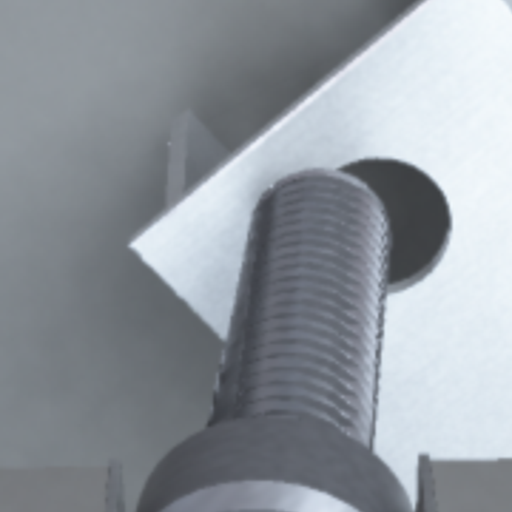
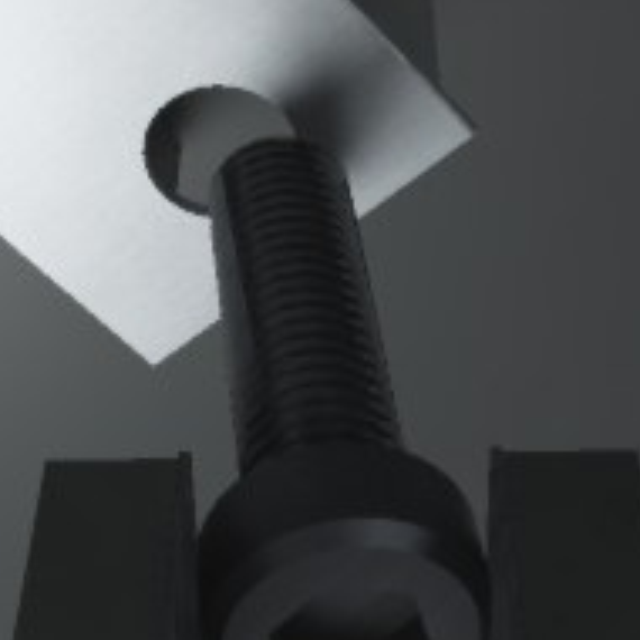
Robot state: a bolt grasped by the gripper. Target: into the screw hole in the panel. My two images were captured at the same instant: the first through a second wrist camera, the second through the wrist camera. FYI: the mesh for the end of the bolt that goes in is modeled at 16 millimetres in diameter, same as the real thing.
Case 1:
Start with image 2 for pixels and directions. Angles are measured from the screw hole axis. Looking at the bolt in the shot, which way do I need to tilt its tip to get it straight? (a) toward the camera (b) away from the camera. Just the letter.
a
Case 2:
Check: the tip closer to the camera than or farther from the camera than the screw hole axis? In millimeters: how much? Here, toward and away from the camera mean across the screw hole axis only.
Farther, 1.7 mm
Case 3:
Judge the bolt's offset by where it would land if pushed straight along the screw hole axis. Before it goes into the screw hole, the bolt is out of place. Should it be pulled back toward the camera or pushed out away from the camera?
Pulled back
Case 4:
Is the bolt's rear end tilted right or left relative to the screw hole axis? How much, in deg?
Right, 6°
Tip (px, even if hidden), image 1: [321, 229]
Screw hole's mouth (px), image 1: [376, 228]
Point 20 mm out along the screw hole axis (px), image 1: [387, 307]
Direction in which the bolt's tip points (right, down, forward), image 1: [0.10, -0.56, 0.82]
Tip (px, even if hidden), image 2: [278, 195]
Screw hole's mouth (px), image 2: [220, 153]
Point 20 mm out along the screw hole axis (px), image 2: [212, 257]
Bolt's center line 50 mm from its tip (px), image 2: [325, 482]
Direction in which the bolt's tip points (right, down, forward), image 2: [-0.09, -0.64, 0.76]
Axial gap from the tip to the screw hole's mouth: 5.1 mm
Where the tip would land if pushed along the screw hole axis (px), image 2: [279, 170]
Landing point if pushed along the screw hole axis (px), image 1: [319, 211]
